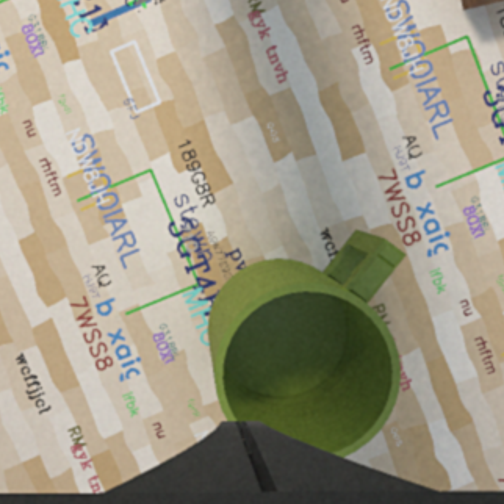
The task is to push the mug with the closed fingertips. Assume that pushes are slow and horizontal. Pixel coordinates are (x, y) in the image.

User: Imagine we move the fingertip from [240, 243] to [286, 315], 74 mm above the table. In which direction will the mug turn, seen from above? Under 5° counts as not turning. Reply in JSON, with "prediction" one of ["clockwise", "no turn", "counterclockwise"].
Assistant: {"prediction": "no turn"}
